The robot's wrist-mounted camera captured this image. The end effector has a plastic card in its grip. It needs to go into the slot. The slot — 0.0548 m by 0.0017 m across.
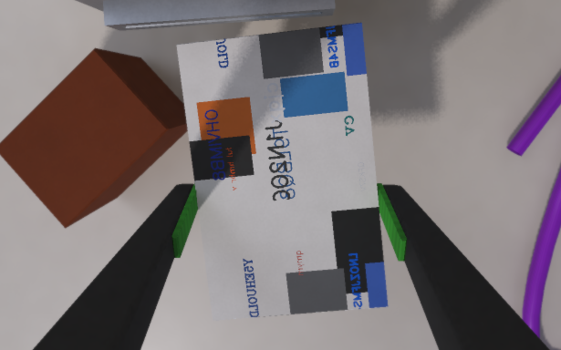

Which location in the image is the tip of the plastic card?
[267, 33]

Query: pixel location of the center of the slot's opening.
[220, 20]

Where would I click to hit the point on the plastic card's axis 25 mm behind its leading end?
[277, 118]

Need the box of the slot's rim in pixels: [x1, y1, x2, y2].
[125, 12, 317, 27]

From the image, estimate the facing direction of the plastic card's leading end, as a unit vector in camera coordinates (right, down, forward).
[-0.11, -0.99, -0.08]

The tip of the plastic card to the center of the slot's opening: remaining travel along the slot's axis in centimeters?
0.4 cm

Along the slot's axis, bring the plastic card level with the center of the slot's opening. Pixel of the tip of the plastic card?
[267, 20]

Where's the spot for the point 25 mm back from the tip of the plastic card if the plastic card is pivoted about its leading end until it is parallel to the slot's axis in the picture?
[272, 119]

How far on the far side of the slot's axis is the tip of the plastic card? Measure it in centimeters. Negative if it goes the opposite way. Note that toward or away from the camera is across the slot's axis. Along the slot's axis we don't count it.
0.4

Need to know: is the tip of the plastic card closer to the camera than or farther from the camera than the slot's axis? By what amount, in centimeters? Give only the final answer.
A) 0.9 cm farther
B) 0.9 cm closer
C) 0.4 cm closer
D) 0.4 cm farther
D

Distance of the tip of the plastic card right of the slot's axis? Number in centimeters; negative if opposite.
1.3

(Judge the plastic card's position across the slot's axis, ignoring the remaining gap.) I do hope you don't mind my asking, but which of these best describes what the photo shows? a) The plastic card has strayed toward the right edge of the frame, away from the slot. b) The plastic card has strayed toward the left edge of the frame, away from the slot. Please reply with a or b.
a

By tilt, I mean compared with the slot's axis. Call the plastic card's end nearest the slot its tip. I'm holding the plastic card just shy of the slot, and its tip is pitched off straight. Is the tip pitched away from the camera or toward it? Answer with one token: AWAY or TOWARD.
TOWARD

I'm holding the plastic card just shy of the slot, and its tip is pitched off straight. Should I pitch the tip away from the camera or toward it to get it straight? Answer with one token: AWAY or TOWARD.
AWAY

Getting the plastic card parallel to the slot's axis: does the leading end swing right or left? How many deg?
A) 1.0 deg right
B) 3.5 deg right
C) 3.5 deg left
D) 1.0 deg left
B

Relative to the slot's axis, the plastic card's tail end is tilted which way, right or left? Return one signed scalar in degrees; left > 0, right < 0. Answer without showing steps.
-3.5

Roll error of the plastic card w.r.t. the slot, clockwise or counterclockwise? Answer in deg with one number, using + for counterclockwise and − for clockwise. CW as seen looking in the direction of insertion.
-2.0

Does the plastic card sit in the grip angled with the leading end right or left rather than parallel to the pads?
left

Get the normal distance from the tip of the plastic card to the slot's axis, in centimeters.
1.4
